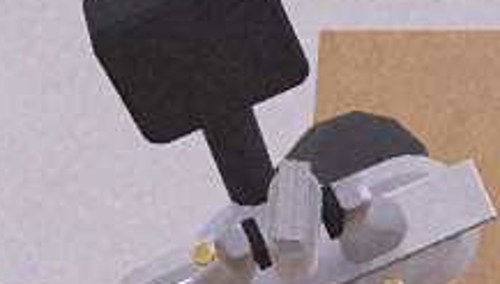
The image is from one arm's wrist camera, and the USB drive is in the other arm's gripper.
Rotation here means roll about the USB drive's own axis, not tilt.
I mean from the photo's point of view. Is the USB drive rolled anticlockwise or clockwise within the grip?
Clockwise

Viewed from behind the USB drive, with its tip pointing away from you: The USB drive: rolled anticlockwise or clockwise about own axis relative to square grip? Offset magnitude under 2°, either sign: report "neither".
Anticlockwise

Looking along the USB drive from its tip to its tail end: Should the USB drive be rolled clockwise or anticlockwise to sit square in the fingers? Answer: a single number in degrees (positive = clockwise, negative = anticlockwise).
-29

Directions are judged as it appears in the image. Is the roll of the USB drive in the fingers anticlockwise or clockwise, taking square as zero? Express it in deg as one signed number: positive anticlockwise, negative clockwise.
-29
